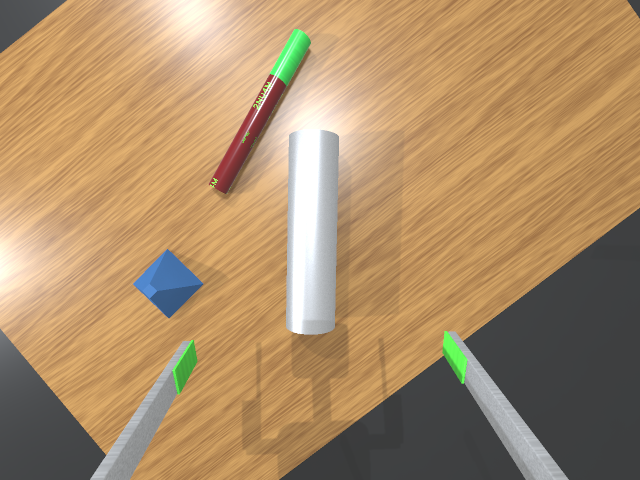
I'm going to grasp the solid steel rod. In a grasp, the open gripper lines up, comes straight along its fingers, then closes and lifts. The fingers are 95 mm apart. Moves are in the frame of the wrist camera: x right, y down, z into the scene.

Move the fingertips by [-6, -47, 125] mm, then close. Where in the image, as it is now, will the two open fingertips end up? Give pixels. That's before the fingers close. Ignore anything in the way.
[253, 233] and [371, 230]

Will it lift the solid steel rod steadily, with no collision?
Yes.

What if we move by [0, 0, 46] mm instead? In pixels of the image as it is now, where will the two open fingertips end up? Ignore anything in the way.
[231, 318] and [408, 312]

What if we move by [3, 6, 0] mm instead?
[202, 365] and [449, 356]
